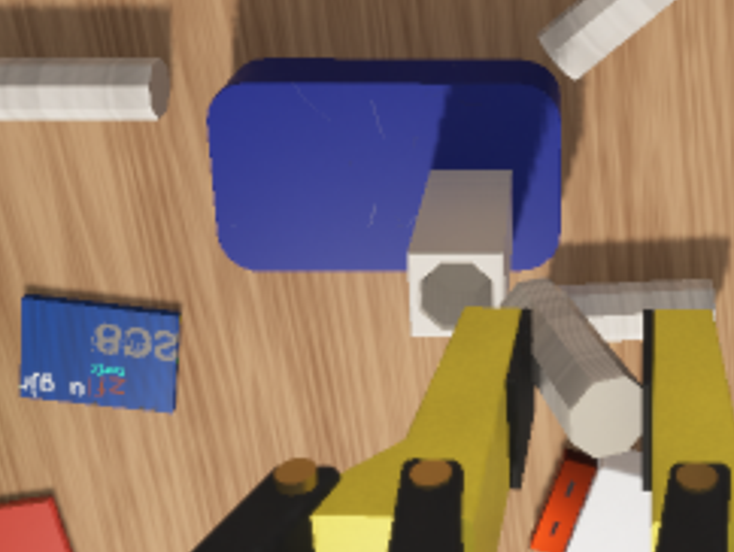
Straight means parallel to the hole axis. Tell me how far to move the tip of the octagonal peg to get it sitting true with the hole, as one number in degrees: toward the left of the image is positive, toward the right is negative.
-17°

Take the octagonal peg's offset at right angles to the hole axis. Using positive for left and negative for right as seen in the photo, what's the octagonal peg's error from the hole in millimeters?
-12.7 mm

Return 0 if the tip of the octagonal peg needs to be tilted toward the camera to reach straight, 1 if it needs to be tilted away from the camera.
0

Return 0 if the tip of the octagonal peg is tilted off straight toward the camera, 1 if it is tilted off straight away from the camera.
1

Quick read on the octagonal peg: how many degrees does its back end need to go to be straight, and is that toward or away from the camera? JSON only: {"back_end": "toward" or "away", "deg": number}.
{"back_end": "away", "deg": 7}
